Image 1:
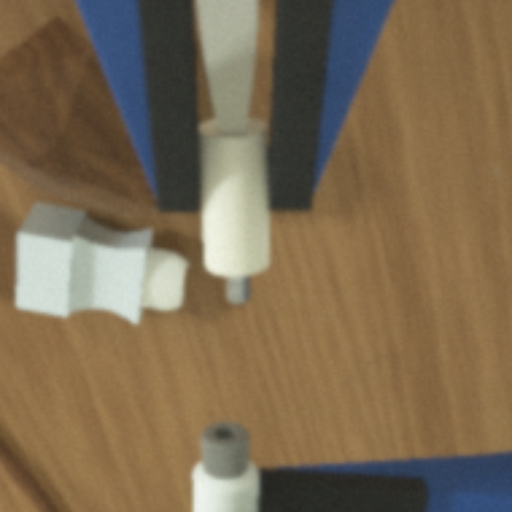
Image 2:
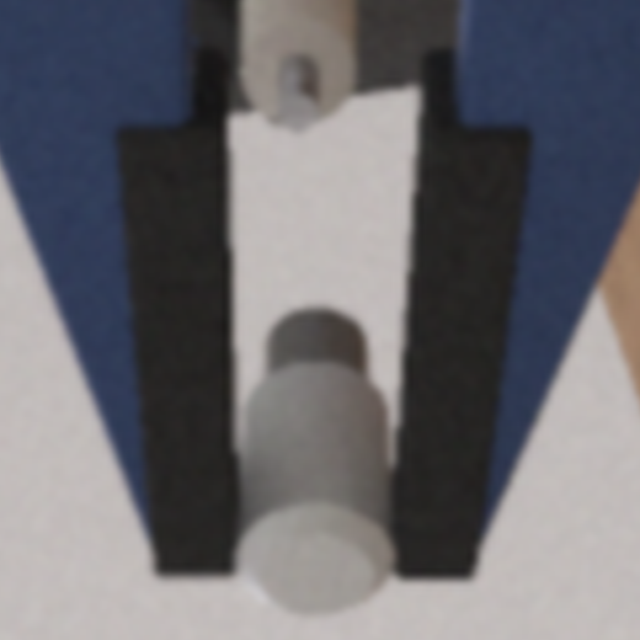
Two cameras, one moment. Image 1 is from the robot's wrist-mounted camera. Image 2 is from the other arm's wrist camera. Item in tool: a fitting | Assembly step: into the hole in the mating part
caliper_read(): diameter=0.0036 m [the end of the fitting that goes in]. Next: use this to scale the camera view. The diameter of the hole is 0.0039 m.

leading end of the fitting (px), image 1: [238, 297]
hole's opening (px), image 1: [225, 433]
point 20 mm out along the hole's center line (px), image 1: [224, 325]
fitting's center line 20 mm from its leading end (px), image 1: [234, 169]
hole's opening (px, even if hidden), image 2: [316, 346]
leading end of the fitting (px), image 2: [298, 113]
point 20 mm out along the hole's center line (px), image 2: [317, 179]
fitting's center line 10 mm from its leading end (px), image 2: [298, 43]
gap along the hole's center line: 25.5 mm
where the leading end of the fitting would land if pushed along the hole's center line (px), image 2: [295, 322]
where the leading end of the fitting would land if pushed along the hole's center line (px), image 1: [238, 438]
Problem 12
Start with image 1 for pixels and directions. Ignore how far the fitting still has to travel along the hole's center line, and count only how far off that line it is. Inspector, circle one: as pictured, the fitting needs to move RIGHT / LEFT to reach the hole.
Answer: Left
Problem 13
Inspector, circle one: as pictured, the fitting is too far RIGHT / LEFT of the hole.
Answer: Right
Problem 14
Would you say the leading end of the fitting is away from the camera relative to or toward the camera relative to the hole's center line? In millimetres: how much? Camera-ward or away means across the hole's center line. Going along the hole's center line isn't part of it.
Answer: toward, 1.6 mm
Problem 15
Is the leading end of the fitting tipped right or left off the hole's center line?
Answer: right
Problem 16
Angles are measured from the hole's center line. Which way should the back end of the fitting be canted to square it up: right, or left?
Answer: It should be canted right.
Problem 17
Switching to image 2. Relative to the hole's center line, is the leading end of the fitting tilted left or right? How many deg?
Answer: 0°
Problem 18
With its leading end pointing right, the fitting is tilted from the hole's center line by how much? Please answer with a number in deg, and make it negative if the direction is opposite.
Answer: 0
